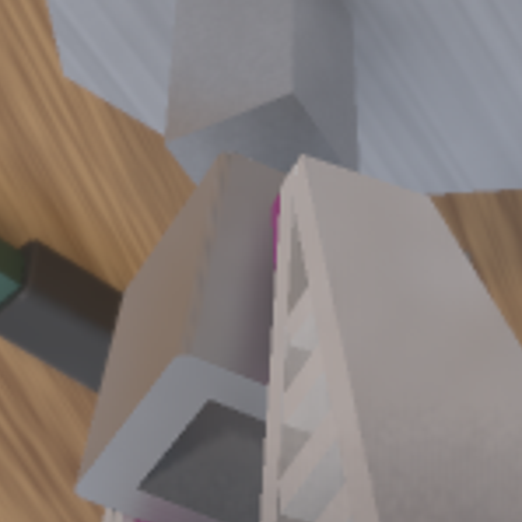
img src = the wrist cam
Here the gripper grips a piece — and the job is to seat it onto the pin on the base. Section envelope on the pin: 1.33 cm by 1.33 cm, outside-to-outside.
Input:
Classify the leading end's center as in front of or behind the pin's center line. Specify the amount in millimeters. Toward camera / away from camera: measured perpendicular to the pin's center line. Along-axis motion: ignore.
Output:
in front, 2.2 mm

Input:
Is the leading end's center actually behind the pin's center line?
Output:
no

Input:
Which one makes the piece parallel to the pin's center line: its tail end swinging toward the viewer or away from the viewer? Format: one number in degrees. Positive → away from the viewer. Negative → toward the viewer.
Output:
-5

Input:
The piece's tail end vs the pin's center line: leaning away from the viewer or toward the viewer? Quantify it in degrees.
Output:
away, 5°

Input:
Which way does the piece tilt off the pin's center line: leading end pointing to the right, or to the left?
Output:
right

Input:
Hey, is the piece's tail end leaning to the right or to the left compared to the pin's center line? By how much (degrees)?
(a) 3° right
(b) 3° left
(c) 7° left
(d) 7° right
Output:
c

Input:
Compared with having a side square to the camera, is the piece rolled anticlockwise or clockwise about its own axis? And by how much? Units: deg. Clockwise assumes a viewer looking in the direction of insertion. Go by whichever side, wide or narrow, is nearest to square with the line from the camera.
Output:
clockwise, 19°
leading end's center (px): (292, 273)
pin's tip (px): (263, 166)
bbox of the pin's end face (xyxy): [164, 92, 360, 236]
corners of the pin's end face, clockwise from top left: (164, 144), (293, 92), (360, 188), (235, 236)
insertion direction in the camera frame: [0.04, -0.61, 0.79]
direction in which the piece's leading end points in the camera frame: [0.17, -0.66, 0.73]
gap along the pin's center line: 15.5 mm
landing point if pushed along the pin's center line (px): (292, 149)
